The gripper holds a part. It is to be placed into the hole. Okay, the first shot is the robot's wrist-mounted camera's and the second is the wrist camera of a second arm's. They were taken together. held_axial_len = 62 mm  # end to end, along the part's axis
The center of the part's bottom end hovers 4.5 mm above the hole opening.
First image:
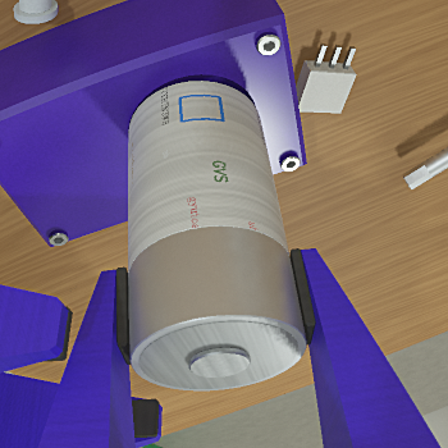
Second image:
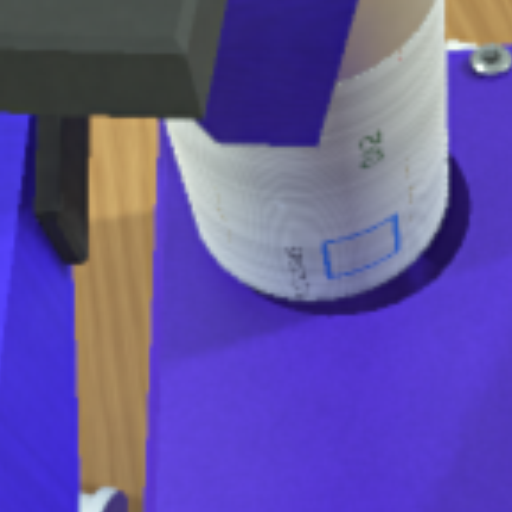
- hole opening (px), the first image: (193, 127)
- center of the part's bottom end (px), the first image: (195, 132)
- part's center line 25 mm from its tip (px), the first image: (203, 209)
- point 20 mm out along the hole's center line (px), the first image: (209, 182)
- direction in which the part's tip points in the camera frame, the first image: [-0.11, -0.84, 0.53]
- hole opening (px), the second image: (342, 206)
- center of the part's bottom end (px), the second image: (320, 185)
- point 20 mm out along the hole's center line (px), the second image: (330, 103)
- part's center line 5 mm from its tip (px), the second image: (317, 164)
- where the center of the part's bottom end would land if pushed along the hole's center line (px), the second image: (323, 207)
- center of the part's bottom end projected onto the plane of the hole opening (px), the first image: (191, 120)
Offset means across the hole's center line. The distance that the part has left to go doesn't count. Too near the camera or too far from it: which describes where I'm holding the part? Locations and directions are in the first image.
Too near the camera.
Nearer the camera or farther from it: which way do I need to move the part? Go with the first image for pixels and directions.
Farther from it.
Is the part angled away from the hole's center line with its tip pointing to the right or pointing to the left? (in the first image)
right
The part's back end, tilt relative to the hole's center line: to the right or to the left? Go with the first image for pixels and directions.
left
